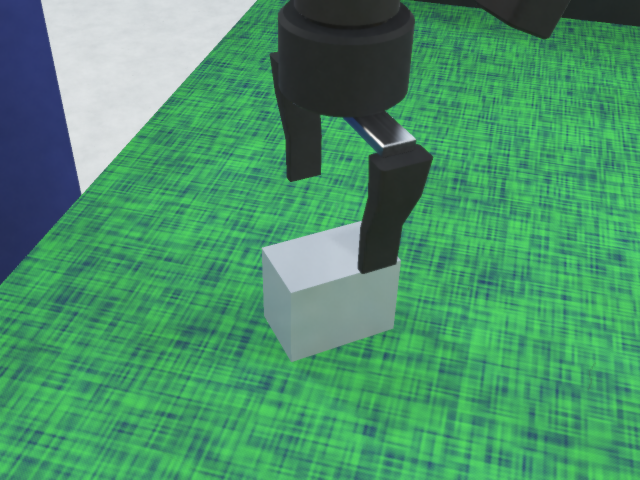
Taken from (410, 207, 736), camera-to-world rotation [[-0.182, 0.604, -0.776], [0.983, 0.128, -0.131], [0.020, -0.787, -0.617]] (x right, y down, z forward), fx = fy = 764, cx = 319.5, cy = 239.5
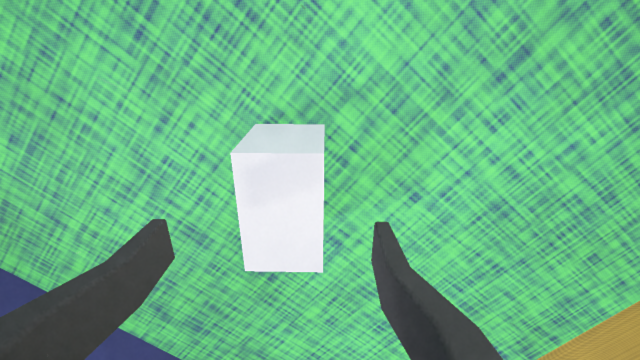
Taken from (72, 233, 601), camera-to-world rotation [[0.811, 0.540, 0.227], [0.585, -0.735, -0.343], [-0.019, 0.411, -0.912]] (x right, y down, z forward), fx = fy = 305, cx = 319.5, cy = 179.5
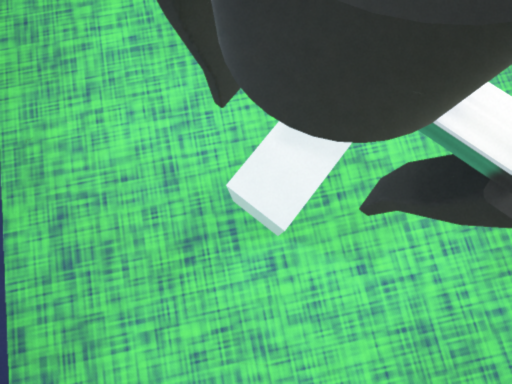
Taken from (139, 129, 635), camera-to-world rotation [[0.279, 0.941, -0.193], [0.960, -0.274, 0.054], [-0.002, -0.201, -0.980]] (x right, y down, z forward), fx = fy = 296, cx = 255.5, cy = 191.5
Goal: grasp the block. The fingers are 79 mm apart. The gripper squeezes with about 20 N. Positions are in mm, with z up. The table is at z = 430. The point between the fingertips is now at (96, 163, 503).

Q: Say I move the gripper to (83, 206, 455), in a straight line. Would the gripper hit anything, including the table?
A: No.

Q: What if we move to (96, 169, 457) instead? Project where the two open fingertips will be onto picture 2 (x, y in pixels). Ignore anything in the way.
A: (215, 181) and (367, 182)

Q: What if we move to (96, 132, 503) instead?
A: (140, 288) and (325, 291)

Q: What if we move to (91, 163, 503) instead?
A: (157, 232) and (361, 235)

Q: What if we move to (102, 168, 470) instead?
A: (218, 199) and (379, 201)
